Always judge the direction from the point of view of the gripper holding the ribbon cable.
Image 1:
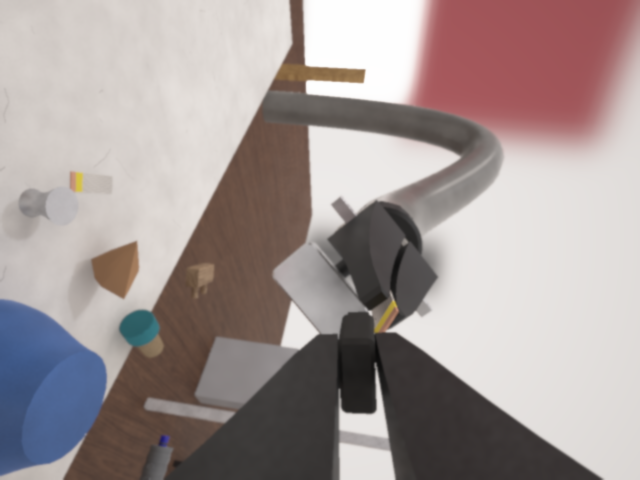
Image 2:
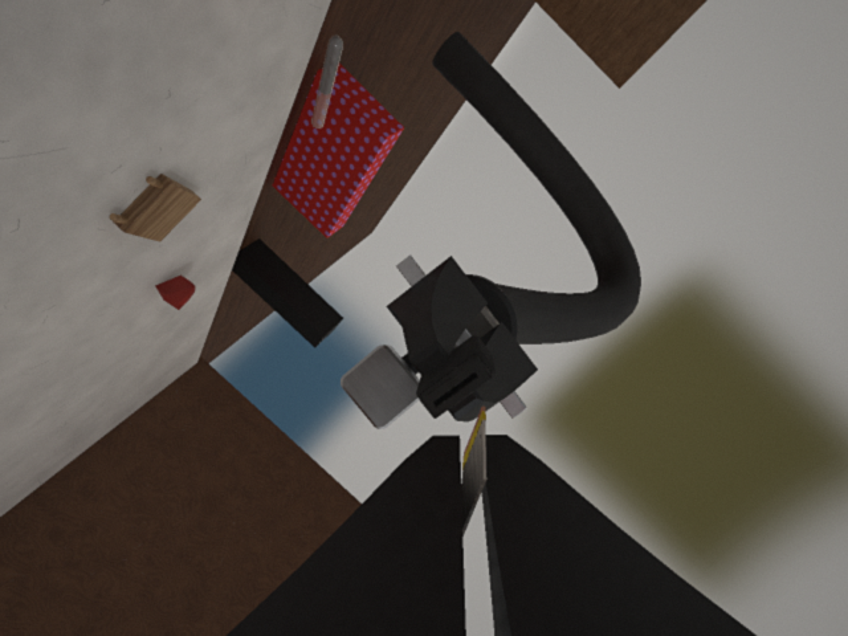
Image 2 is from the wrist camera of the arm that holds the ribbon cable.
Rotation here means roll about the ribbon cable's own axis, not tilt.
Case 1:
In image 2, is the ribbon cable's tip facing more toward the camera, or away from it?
away
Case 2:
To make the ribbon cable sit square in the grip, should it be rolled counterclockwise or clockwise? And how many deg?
counterclockwise, 21.5°
